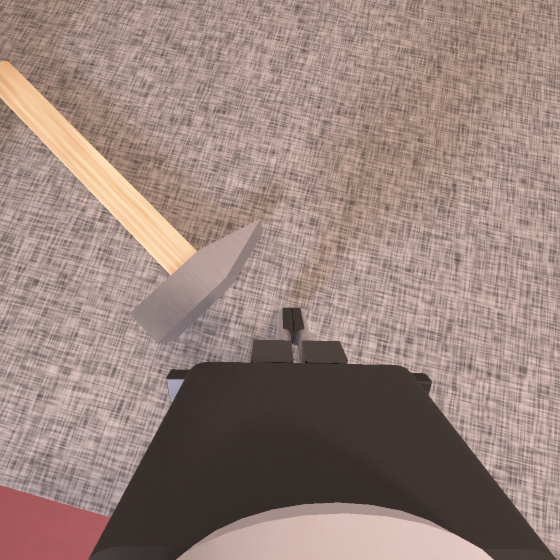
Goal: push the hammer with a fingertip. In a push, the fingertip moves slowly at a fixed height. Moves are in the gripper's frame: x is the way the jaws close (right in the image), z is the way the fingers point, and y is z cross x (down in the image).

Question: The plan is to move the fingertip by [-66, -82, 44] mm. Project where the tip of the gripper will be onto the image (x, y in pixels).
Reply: [204, 188]

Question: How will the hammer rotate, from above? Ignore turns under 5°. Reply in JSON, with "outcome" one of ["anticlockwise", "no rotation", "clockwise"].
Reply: {"outcome": "anticlockwise"}

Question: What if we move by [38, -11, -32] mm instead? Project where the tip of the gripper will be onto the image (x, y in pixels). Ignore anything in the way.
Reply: [363, 323]
